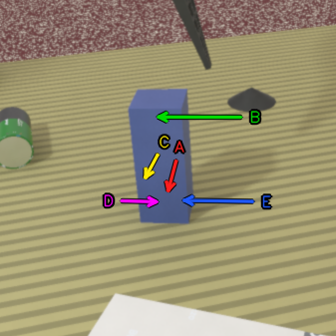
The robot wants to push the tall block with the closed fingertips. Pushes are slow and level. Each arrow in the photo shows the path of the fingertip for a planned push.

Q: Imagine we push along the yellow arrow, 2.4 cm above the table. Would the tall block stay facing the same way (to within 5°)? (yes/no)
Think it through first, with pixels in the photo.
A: The push goes from (157, 154) to (145, 177).
In the photo, it goes mostly down.
The center of mass is at (163, 157). Projected to the push's height, it's at (165, 183).
The push's line passes left of the center of mass.
Pushing down, left of the center of mass, turns it counterclockwise.
Answer: no
